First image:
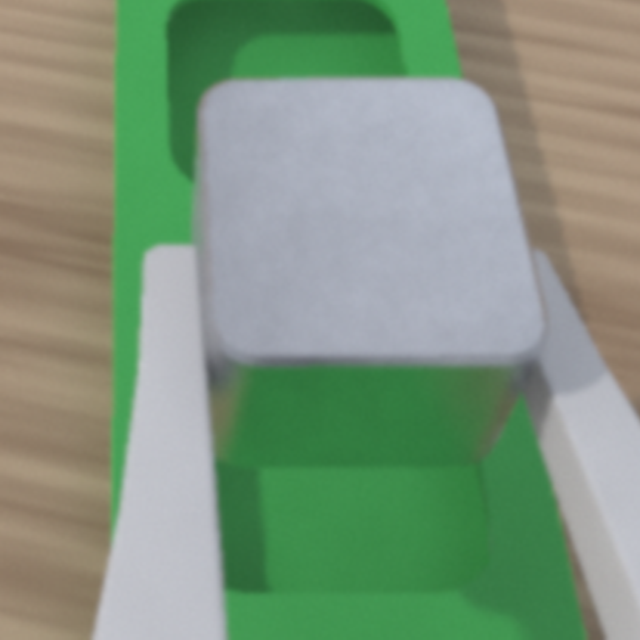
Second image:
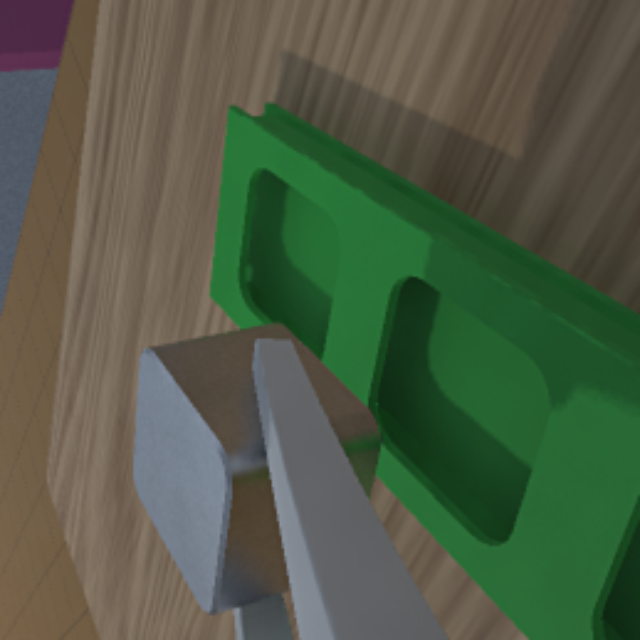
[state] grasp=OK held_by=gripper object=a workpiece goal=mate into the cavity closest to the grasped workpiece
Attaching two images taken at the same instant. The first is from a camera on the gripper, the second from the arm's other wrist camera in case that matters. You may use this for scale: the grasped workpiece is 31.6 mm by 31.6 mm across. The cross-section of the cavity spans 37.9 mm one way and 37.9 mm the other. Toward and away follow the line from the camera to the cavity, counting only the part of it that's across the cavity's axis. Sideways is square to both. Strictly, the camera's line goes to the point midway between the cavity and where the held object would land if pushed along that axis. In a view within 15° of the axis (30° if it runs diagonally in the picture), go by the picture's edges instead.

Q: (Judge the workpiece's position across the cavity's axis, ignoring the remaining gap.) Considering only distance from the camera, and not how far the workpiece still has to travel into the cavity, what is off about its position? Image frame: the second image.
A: It is too far from the camera
